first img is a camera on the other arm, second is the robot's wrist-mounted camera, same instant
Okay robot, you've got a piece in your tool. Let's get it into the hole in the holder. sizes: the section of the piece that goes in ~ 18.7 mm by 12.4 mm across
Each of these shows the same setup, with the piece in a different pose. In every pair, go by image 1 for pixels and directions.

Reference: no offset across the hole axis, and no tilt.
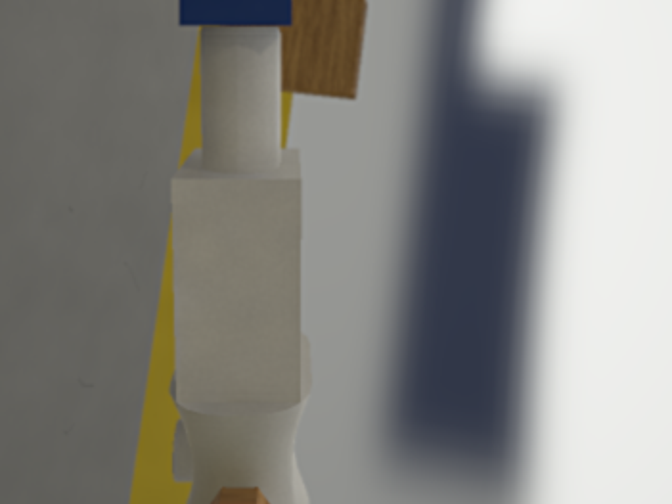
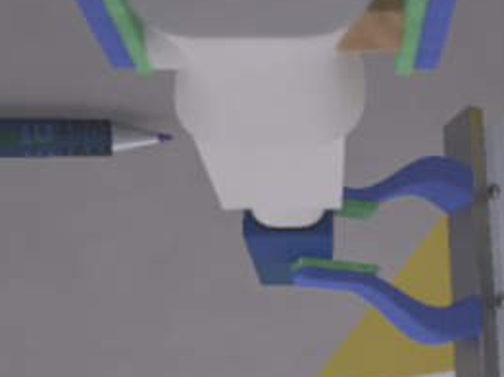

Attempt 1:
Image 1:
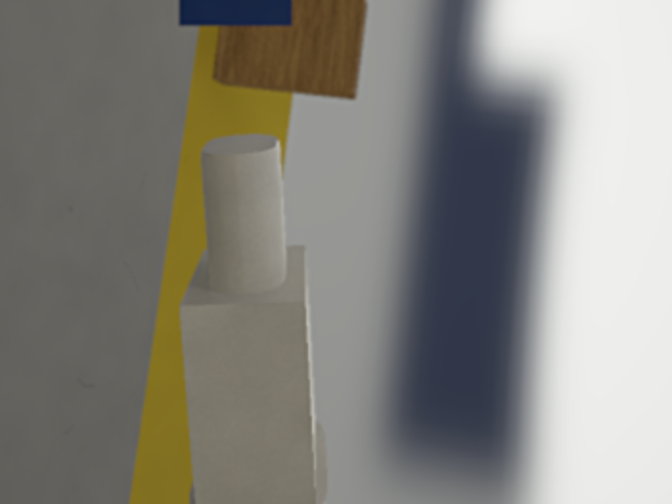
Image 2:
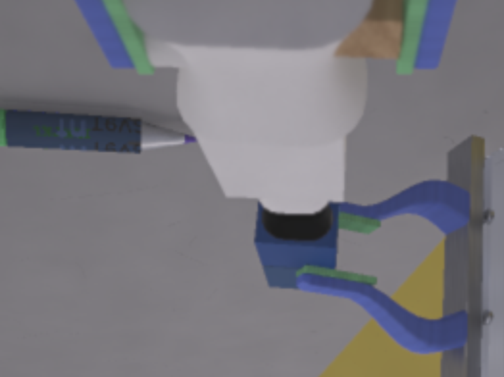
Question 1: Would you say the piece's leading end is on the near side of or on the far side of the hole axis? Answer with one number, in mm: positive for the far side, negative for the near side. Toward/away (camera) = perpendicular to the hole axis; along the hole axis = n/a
0.0
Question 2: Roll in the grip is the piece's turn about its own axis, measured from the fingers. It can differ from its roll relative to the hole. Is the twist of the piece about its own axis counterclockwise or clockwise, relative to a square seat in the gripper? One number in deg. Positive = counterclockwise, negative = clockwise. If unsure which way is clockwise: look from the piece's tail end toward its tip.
-3.1
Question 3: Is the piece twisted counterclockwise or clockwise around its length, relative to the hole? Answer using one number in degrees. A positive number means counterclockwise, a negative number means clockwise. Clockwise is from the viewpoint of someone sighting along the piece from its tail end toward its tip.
1.3
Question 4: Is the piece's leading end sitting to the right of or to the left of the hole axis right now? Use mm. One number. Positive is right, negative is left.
-0.2

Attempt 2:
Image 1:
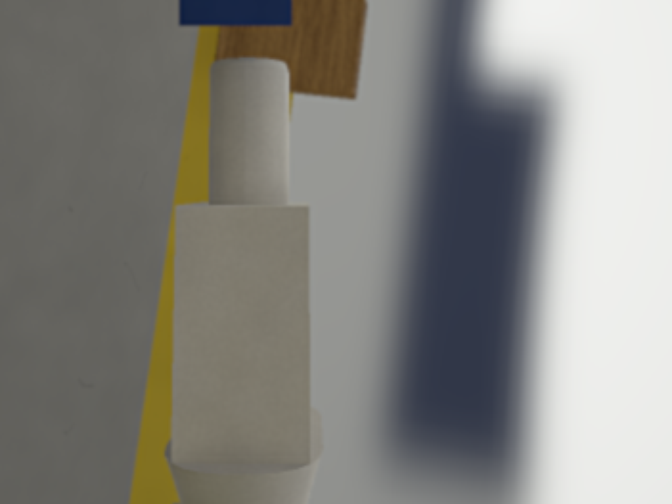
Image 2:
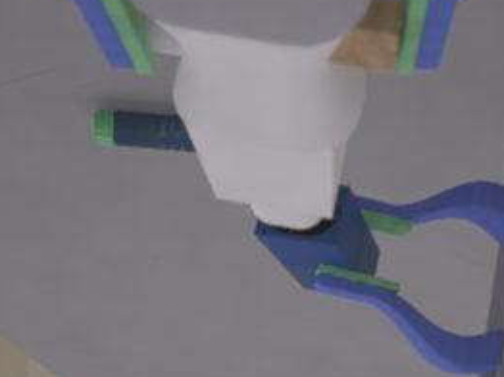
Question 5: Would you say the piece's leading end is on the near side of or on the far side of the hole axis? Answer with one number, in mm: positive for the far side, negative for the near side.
1.1
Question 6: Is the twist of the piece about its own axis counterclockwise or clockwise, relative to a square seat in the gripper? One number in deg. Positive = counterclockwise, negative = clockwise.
-10.8
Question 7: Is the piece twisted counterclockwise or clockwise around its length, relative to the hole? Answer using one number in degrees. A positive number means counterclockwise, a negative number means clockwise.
1.4
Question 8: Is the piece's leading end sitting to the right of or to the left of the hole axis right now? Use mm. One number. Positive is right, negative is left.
1.5

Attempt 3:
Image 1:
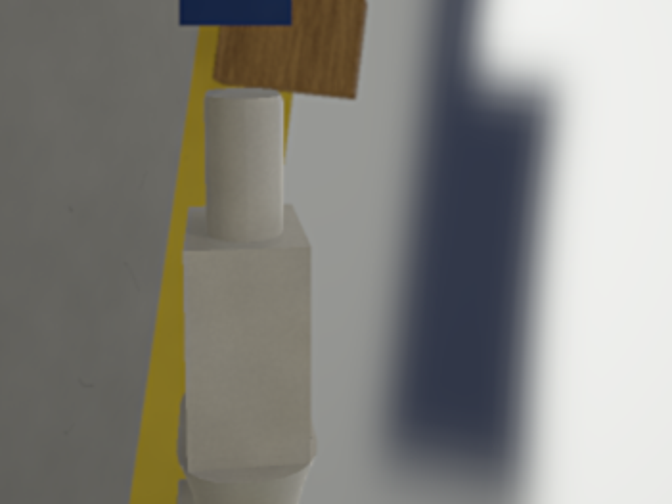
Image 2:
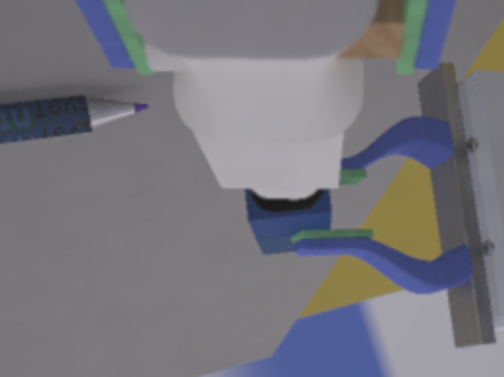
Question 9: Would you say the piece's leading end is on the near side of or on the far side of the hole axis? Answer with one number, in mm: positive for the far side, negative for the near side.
-0.1
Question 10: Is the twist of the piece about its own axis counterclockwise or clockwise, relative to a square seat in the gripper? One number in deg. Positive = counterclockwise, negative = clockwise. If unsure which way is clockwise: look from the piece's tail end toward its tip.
0.0
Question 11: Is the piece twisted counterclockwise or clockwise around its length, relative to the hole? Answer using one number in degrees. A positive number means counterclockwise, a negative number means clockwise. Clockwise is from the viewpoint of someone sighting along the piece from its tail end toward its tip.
-6.5
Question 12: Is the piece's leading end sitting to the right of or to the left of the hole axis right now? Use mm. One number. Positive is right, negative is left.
0.2

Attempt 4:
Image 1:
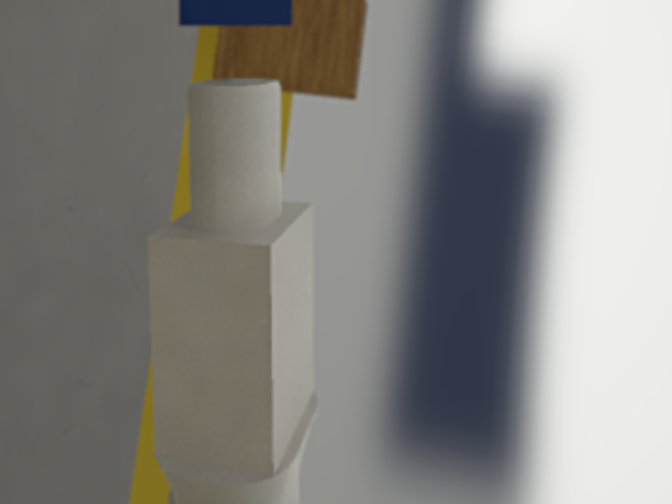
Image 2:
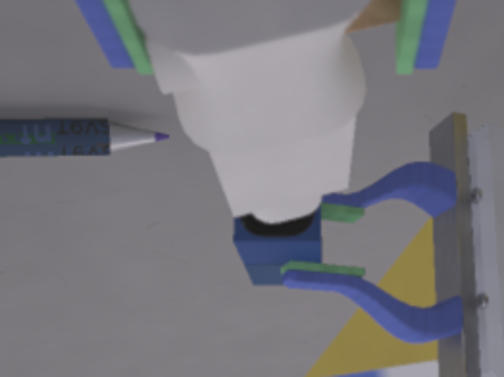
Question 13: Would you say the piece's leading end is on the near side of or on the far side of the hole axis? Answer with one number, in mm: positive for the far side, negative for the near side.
-2.6
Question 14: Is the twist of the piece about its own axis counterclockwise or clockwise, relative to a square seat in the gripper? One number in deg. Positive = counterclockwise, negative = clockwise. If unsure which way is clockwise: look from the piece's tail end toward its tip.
15.2
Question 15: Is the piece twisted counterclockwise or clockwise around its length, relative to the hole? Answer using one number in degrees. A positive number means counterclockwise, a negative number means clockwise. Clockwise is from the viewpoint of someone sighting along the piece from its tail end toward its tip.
15.2
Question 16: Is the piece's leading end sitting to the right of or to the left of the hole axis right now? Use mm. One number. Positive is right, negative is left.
-1.0
